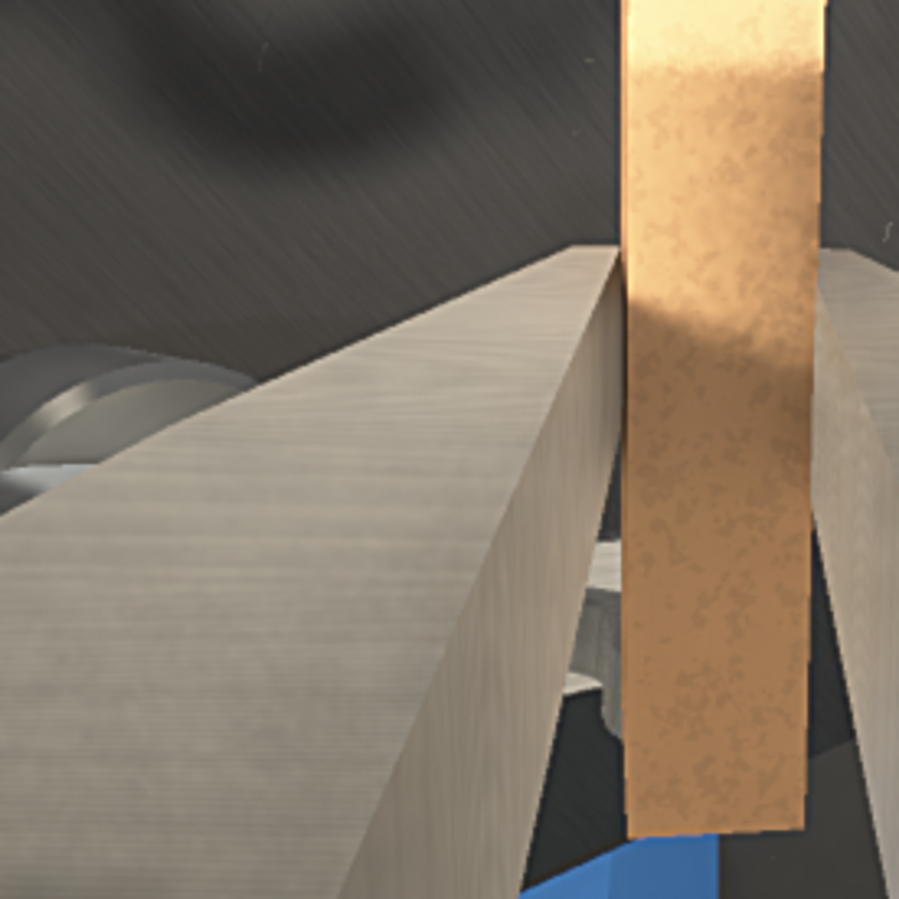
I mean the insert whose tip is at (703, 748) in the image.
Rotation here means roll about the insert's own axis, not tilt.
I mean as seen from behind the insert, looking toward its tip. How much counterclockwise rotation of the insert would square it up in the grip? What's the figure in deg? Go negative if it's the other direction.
-6.1

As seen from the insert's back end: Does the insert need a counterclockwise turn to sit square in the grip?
no
